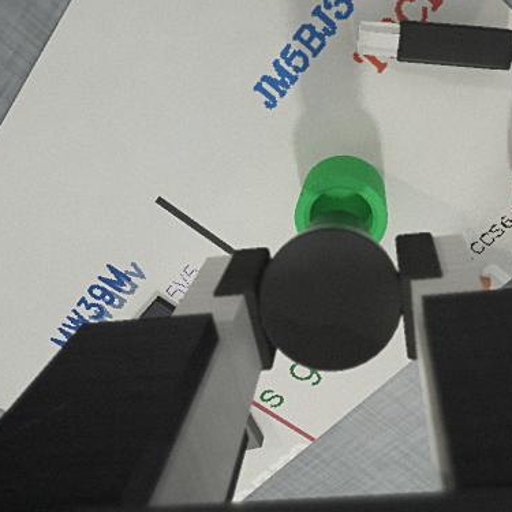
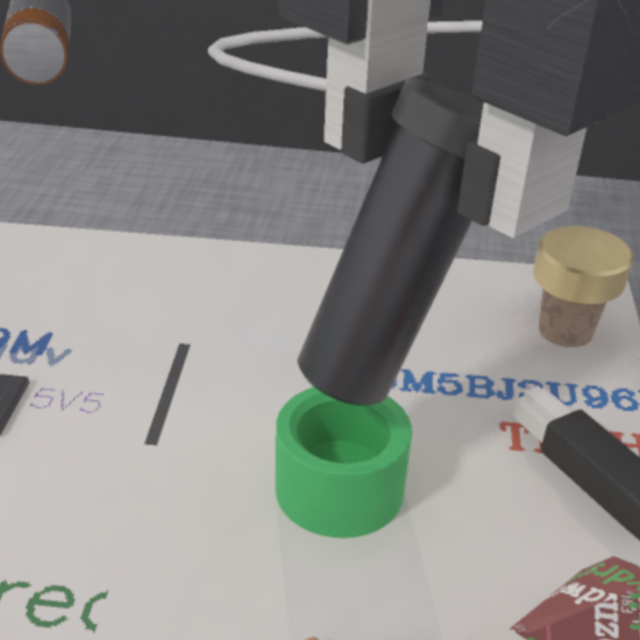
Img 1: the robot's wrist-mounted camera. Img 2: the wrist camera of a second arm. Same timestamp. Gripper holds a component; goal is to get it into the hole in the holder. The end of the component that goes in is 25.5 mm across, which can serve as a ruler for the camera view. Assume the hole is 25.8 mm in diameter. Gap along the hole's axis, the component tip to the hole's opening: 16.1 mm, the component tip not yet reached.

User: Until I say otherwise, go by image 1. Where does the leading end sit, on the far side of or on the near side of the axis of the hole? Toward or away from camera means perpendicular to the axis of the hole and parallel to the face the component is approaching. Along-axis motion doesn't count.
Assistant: Far side
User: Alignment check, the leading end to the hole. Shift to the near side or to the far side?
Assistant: Near side
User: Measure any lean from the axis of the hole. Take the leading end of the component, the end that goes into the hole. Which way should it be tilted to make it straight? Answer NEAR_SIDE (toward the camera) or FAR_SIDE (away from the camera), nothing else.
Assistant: NEAR_SIDE
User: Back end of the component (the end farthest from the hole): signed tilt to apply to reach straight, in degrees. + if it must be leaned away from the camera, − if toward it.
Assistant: 22°
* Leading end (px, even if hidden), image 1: (337, 244)
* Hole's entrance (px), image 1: (340, 220)
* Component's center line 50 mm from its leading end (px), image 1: (334, 273)
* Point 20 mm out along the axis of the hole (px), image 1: (337, 245)
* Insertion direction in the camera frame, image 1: [0.03, -0.39, 0.92]
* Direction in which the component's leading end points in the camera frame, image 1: [-0.02, -0.02, 1.00]
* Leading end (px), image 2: (340, 380)
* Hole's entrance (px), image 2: (343, 425)
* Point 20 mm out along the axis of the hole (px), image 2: (348, 367)
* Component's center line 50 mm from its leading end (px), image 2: (419, 206)
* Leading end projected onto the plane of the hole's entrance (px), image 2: (337, 426)
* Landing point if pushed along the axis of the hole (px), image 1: (339, 224)
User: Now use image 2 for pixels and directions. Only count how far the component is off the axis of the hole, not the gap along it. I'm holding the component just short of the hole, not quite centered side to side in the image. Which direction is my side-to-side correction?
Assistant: Rightward.
